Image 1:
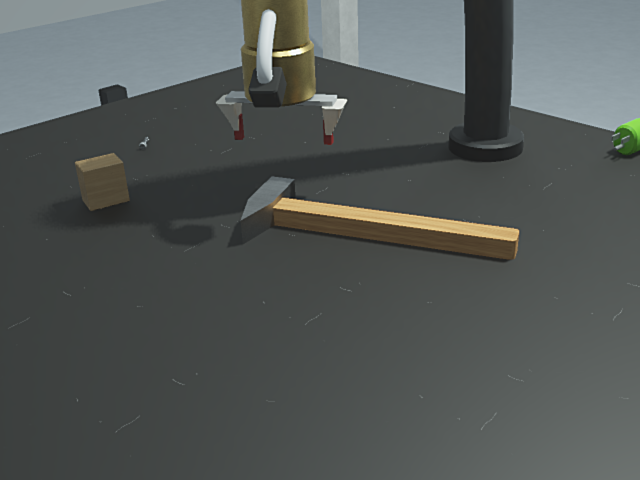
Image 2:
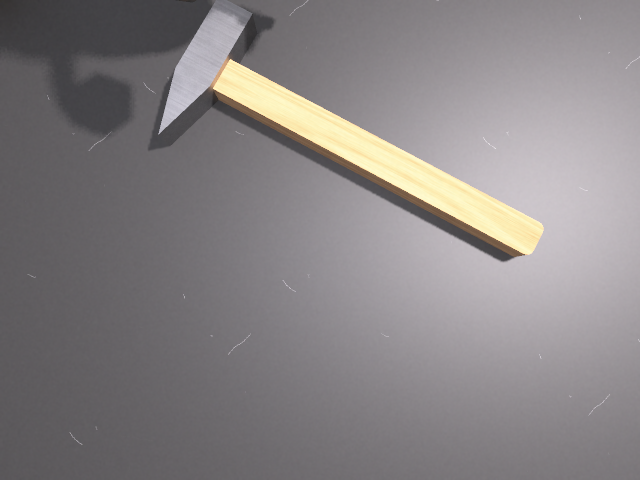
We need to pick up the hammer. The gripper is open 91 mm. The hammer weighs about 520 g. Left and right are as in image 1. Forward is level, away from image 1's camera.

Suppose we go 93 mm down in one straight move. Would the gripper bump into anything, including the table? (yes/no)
yes
